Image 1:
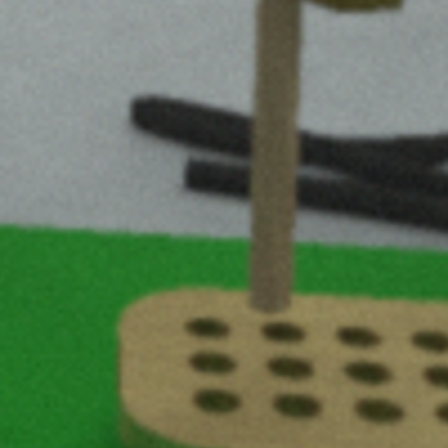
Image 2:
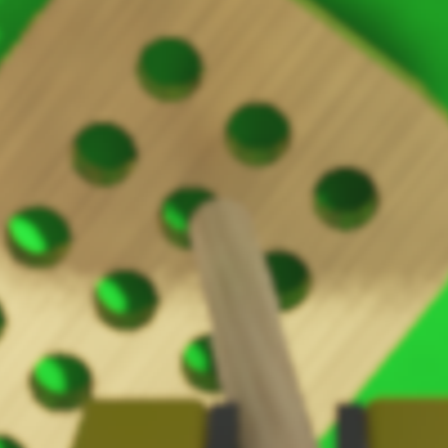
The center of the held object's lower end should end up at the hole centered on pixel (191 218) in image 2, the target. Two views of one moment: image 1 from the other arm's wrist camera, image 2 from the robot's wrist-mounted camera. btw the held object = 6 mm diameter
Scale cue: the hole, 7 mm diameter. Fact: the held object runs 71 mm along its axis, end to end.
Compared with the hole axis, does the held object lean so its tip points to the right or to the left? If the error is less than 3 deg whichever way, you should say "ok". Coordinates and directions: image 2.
Left
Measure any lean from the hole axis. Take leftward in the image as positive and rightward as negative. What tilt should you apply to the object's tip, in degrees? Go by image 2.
-6.8°
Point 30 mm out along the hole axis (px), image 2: (174, 343)
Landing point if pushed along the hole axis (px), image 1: (262, 362)
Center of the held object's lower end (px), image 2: (221, 228)
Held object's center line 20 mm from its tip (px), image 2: (242, 311)
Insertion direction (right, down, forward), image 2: [0.00, -0.15, 0.99]
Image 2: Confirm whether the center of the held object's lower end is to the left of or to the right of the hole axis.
Right
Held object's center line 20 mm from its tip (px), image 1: (274, 165)
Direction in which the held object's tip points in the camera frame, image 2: [-0.12, -0.15, 0.98]
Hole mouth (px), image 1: (290, 367)
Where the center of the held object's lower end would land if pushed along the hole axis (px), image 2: (224, 197)
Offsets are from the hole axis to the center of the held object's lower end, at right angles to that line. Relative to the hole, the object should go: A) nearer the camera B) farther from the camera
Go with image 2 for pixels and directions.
B
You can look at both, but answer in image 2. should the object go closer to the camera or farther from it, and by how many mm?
farther from the camera, 3 mm
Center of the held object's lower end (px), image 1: (269, 305)
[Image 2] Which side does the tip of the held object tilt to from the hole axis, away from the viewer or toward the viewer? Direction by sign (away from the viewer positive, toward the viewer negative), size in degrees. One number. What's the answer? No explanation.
1.1
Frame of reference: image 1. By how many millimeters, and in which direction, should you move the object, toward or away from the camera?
1 mm toward the camera
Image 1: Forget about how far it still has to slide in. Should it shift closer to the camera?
Yes
